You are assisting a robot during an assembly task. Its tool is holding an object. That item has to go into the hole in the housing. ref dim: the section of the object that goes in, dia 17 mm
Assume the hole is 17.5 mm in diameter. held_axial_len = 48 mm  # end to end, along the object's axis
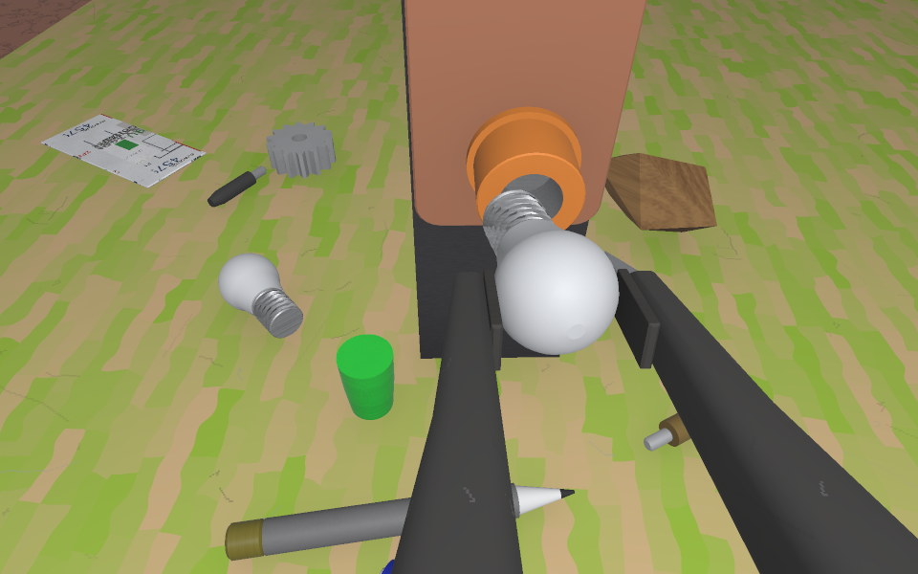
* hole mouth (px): (530, 201)
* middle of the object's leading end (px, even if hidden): (511, 216)
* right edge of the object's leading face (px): (539, 208)
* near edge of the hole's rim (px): (526, 174)
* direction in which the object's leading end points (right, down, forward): [-0.20, -0.58, 0.79]
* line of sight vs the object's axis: 33°
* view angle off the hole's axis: 37°
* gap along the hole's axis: 3.4 mm
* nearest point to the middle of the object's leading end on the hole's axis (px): (532, 209)
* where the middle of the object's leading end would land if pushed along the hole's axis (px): (510, 208)
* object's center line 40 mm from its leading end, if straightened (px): (528, 327)

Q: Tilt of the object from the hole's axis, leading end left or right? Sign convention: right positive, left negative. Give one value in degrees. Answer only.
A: -11

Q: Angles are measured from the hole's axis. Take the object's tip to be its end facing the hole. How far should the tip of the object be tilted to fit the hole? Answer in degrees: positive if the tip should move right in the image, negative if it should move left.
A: +11°

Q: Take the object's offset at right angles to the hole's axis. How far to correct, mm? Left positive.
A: -5.7 mm

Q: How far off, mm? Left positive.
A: 5.7 mm

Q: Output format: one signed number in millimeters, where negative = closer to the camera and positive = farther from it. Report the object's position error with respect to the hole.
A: 1.1

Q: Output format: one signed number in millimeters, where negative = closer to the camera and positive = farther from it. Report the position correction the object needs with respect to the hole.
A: -1.1

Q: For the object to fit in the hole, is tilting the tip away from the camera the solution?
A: No

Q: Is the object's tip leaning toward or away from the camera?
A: It's leaning away from the camera.
